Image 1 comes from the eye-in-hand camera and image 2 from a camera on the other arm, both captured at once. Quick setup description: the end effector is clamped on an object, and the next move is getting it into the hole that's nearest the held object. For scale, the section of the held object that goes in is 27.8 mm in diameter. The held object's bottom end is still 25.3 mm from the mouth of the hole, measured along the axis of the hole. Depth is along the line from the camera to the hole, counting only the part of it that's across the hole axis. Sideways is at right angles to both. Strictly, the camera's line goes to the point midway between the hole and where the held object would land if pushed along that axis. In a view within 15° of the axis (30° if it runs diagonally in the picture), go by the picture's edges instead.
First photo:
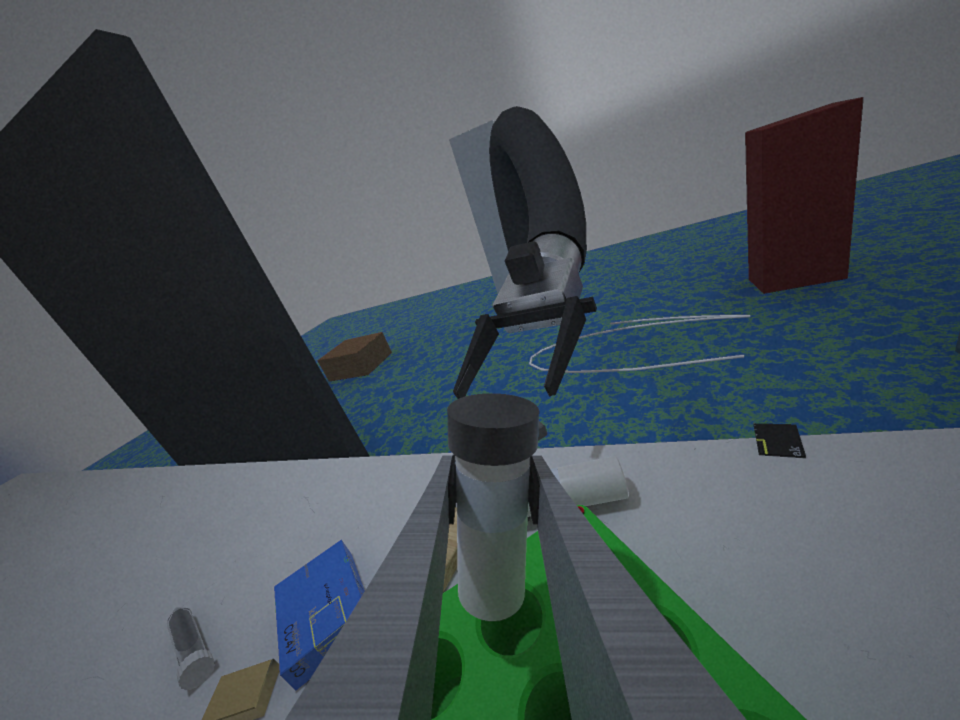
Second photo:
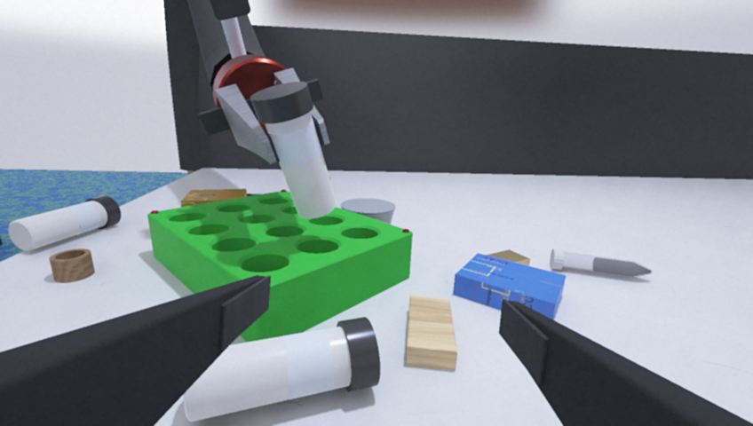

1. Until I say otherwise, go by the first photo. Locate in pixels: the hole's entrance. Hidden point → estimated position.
[509, 615]
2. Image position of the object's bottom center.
[491, 591]
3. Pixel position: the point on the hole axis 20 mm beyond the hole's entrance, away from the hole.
[496, 588]
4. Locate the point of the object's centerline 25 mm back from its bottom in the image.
[491, 541]
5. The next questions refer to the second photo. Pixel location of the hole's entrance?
[317, 244]
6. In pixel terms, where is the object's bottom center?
[317, 208]
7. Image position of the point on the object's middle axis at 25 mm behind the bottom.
[307, 177]
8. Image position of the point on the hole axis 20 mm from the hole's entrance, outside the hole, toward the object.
[317, 217]
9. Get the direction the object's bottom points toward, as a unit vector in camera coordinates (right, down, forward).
[0.18, 0.82, 0.54]
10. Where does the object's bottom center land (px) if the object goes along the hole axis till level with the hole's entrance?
[317, 241]
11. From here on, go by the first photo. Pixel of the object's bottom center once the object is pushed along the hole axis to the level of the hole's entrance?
[508, 626]
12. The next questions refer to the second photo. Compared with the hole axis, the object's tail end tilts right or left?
left
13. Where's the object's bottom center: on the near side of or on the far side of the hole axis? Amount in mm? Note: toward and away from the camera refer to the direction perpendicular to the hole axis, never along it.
4.4 mm to the far side
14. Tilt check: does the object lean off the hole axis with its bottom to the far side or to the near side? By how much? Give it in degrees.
14.9° to the far side
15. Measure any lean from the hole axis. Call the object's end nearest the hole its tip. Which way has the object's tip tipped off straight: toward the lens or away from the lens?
Away from the lens, by 14.9°.
